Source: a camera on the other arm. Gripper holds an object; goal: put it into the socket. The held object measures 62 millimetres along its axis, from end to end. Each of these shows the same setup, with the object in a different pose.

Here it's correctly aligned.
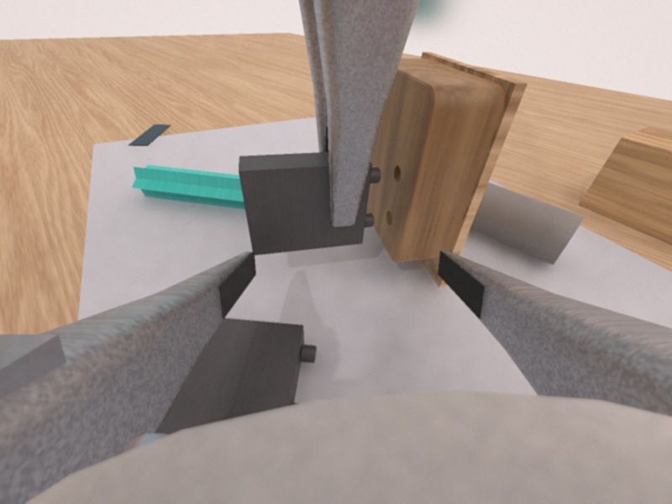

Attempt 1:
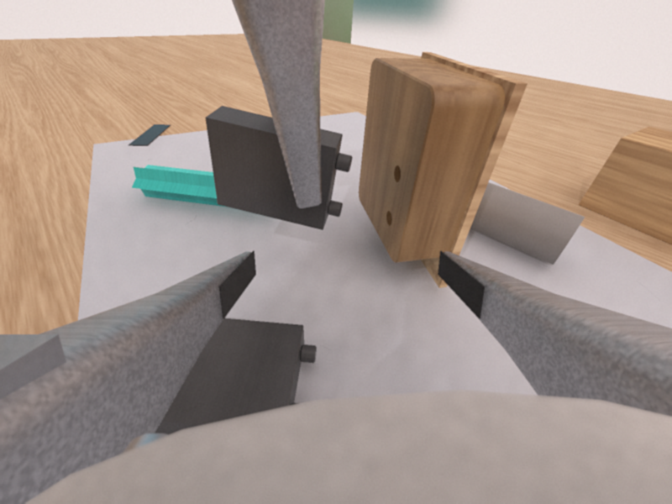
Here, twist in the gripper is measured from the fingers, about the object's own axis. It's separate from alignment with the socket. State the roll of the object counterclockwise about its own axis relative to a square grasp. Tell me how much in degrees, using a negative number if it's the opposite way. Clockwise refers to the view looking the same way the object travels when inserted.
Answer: -6

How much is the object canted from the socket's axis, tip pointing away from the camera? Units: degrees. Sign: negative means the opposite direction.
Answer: -16

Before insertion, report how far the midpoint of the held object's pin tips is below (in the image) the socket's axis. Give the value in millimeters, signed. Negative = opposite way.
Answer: -5.8

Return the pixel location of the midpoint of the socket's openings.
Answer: (393, 197)

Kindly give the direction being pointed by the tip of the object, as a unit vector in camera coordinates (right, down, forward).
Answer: [0.97, 0.24, -0.03]

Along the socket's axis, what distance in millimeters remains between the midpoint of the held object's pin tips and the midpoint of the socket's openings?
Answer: 25.2 mm

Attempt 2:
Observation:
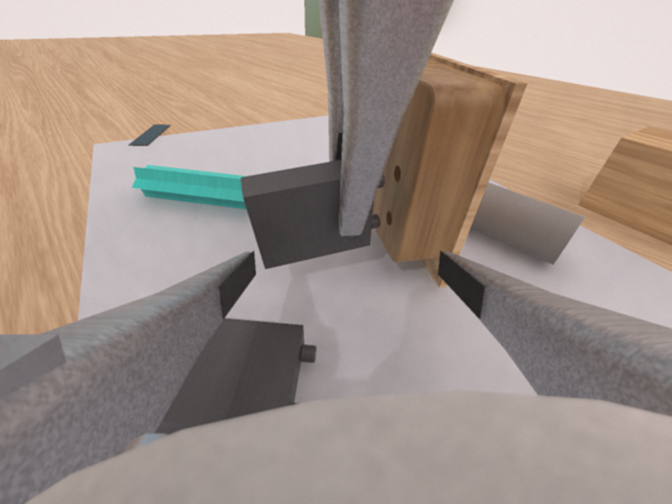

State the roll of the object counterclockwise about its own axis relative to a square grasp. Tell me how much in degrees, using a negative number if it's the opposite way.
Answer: -6

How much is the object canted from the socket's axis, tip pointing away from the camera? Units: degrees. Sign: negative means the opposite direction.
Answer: 0

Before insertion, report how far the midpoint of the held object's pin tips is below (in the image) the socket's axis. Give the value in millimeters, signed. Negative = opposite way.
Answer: 1.4

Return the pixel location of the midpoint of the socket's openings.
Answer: (393, 197)

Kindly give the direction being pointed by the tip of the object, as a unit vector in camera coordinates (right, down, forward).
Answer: [0.96, -0.22, 0.17]

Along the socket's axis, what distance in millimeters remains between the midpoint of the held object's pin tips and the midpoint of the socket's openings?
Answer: 7.6 mm

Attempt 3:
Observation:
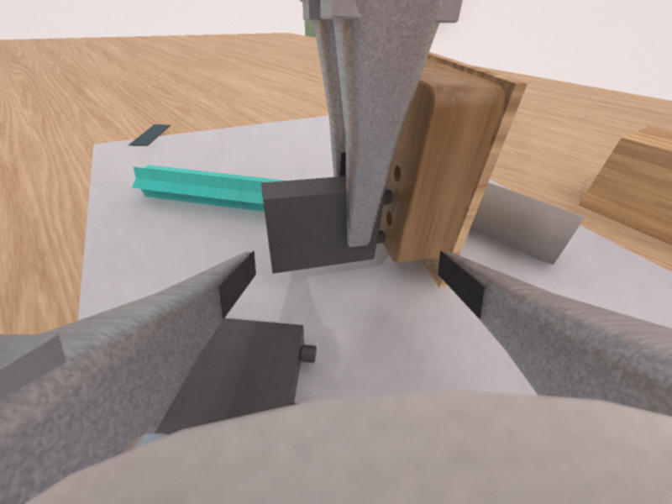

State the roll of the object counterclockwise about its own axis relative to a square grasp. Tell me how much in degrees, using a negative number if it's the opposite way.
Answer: -5

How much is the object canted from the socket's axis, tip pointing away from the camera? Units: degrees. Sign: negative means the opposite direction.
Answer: 1

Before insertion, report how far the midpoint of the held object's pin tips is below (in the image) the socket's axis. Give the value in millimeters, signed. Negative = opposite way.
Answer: 10.0

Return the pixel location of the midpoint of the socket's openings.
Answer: (393, 197)

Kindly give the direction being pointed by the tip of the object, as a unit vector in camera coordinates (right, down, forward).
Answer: [0.97, -0.13, 0.22]

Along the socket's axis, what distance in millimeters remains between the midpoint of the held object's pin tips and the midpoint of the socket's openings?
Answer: 1.6 mm

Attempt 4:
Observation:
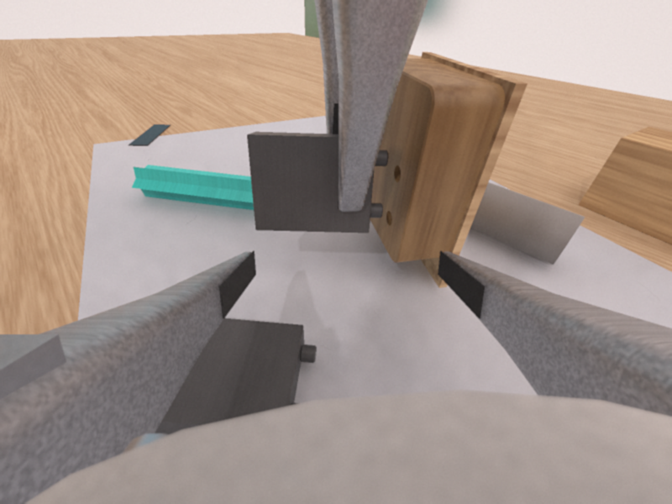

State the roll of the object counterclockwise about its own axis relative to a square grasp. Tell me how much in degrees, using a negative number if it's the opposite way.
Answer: 14

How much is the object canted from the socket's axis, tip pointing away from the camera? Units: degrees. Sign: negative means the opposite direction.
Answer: -11

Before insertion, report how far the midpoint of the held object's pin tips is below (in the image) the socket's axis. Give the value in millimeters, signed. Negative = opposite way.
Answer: -6.0

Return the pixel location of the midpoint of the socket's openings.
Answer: (393, 197)

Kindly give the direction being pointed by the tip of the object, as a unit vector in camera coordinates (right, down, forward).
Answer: [1.00, 0.02, 0.02]

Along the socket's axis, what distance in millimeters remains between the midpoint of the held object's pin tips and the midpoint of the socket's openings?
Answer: 5.9 mm

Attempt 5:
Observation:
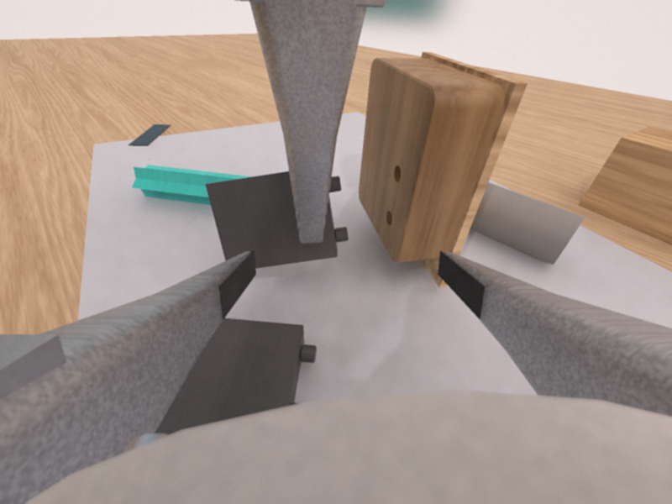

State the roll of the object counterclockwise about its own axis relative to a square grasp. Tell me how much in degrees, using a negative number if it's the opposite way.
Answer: 24

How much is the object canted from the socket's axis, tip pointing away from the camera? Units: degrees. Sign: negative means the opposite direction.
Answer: -13

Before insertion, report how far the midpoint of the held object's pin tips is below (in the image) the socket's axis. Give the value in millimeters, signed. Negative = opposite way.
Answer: 3.8

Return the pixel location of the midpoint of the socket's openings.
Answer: (393, 197)

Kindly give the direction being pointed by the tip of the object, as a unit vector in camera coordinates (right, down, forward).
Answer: [0.99, -0.14, -0.04]

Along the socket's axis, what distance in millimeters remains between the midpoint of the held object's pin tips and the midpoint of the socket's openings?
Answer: 25.1 mm

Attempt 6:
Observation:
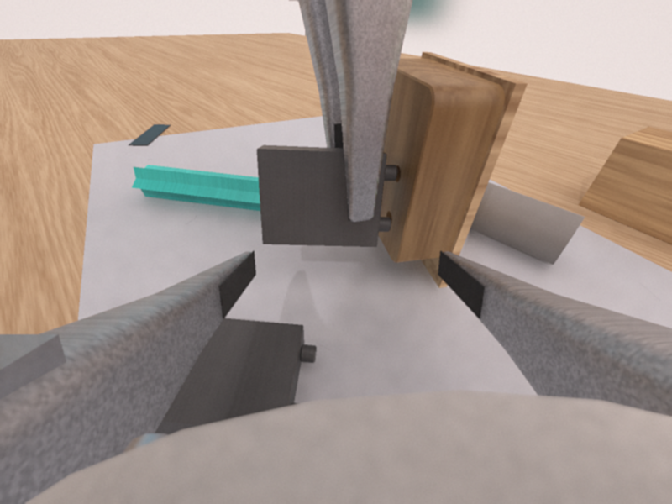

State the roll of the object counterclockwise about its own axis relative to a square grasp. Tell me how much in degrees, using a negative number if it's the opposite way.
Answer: -1

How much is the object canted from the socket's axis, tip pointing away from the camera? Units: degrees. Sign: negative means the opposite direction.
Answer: -9

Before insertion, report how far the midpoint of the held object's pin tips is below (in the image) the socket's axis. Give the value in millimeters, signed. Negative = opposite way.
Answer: 1.2

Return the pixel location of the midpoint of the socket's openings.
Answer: (393, 197)

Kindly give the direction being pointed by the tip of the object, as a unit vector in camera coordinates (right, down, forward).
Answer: [1.00, 0.02, 0.05]

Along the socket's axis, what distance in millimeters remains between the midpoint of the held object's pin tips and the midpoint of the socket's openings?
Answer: 2.8 mm

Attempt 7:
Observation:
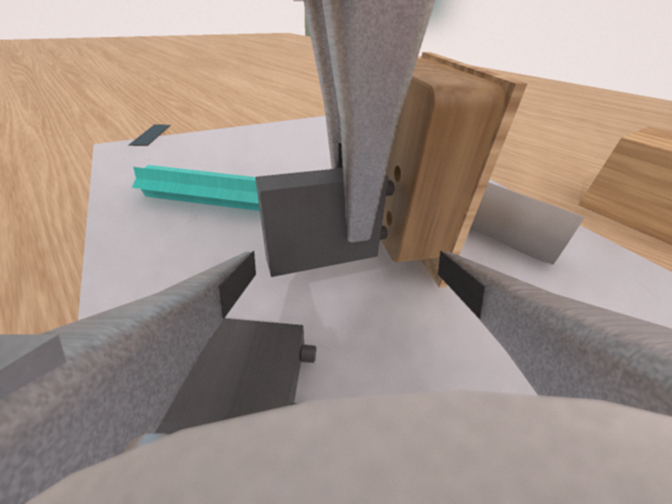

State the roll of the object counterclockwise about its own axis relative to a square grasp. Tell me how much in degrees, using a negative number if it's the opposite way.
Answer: 0

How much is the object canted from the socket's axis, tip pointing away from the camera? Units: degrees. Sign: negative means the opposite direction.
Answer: 6

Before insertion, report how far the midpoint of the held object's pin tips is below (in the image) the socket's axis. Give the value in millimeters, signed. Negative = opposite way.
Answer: 6.6

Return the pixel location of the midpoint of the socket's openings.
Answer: (393, 197)

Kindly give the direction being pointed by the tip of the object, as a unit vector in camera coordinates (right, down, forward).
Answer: [0.94, -0.17, 0.28]

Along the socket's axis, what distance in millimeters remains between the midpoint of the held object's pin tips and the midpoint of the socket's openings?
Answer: 3.1 mm
